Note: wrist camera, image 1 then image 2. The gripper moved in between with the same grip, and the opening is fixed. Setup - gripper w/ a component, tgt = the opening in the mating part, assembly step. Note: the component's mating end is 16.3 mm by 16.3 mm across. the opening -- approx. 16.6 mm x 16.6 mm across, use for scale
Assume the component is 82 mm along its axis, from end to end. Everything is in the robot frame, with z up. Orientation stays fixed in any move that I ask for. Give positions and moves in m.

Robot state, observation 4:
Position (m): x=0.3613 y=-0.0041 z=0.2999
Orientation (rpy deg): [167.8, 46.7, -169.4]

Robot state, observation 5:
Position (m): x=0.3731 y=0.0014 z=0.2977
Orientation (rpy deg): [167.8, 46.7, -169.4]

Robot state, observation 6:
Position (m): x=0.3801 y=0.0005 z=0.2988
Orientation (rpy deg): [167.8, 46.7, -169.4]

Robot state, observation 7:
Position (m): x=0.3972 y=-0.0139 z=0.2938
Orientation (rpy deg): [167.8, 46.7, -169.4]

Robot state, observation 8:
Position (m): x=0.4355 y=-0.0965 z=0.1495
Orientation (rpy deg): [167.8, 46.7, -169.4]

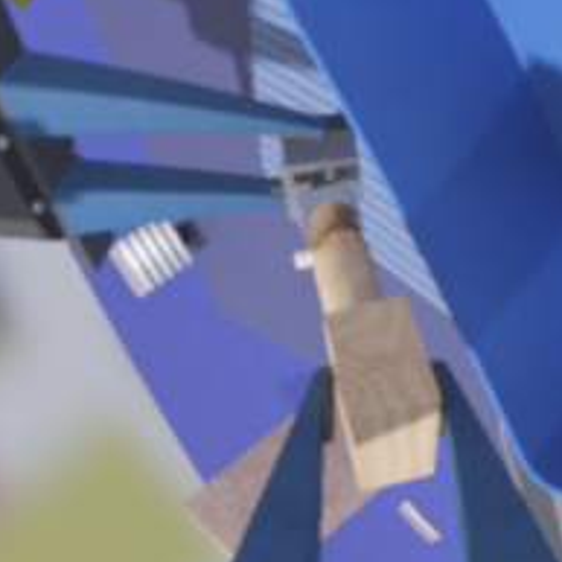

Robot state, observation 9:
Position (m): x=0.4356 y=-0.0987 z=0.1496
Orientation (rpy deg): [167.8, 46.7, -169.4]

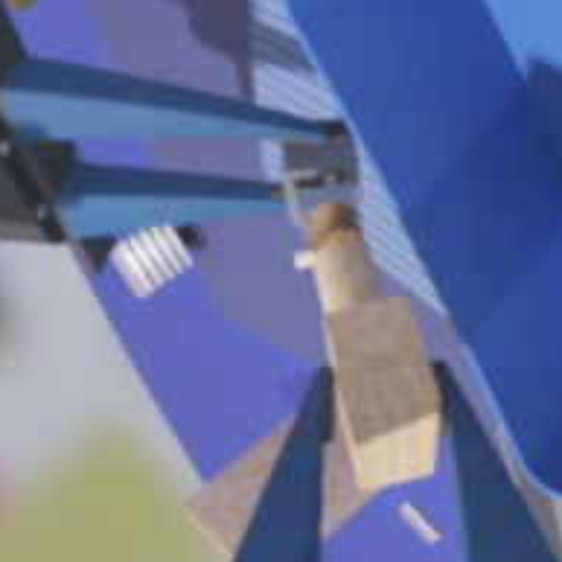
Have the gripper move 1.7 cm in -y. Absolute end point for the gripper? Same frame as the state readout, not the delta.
x=0.4356 y=-0.1157 z=0.1496
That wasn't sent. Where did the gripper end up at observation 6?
x=0.3801 y=0.0005 z=0.2988
